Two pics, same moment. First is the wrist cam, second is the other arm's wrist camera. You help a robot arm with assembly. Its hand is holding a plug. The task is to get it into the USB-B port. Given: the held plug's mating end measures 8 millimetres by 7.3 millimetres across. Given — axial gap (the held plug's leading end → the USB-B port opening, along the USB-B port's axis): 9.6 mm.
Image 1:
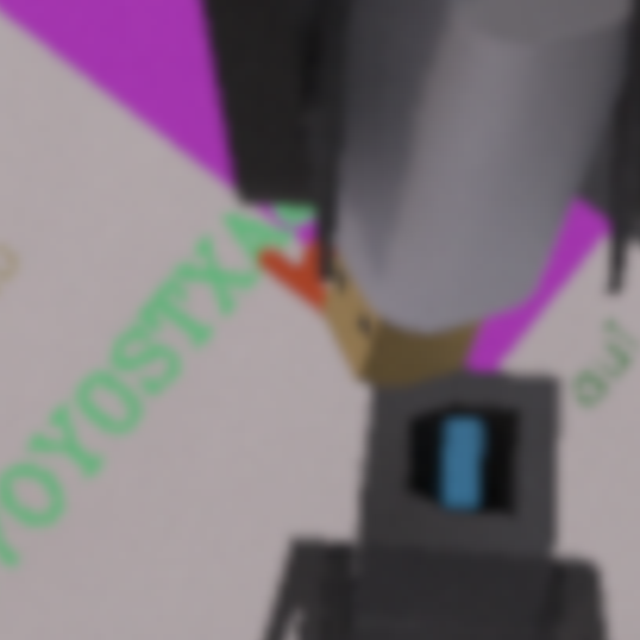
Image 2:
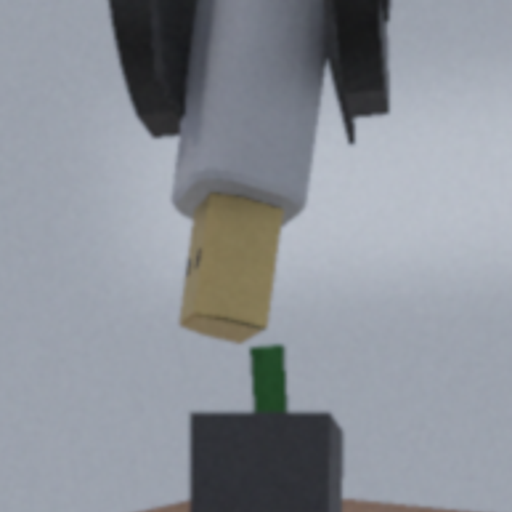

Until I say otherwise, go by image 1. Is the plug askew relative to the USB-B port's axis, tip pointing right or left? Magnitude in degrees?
Left, 6 degrees
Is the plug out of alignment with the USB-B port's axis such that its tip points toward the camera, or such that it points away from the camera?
Toward
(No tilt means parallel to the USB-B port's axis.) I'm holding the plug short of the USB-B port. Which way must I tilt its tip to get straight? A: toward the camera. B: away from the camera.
B
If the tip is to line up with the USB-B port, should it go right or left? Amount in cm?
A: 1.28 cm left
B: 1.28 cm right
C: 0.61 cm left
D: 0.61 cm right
D
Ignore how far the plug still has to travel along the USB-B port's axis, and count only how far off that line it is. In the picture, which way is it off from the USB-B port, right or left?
left
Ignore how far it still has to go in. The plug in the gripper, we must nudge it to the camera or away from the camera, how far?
To the camera, 3.1 mm.
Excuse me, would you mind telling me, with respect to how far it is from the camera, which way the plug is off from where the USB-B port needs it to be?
Too far from the camera
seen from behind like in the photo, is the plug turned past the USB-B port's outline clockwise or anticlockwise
anticlockwise
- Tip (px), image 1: (388, 335)
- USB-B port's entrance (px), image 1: (463, 457)
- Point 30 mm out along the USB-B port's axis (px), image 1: (509, 222)
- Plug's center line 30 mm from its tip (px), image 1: (487, 38)
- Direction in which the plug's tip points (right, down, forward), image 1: [-0.19, 0.49, 0.85]
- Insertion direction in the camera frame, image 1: [-0.07, 0.44, 0.90]
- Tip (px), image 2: (220, 329)
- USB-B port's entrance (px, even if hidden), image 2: (271, 422)
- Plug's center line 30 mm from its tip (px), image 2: (261, 25)
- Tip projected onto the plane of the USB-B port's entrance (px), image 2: (219, 427)
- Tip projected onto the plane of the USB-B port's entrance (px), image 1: (380, 403)
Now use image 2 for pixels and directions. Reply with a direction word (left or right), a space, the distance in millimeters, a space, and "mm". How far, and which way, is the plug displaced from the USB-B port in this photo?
left 5.1 mm
